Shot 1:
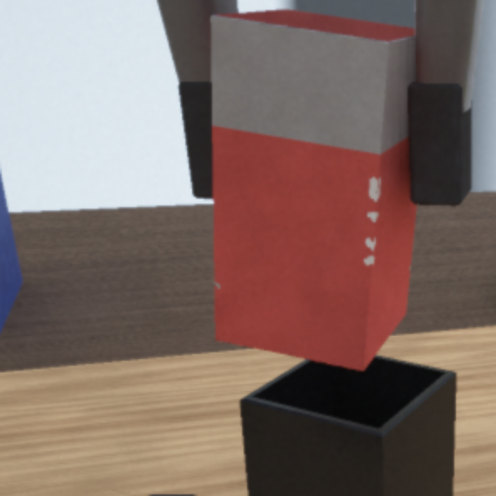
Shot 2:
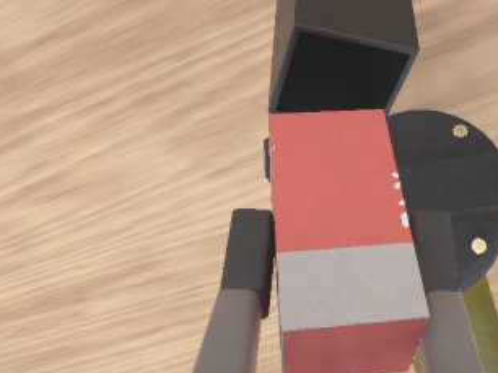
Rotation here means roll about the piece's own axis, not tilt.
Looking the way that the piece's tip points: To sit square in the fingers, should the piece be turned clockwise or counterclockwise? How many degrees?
3° counterclockwise
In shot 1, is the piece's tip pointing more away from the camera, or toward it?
away
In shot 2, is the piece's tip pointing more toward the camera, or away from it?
away
